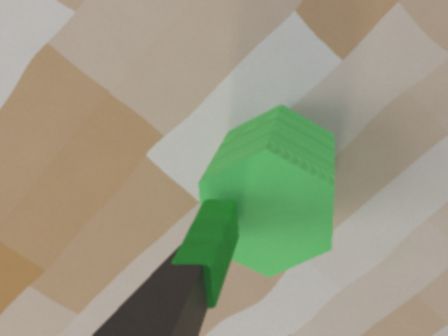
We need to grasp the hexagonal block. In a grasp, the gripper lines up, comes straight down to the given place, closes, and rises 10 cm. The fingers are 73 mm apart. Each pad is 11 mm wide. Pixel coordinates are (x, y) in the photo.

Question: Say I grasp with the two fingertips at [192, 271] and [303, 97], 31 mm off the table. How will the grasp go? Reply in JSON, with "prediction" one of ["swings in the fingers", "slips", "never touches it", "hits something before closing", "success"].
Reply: {"prediction": "success"}
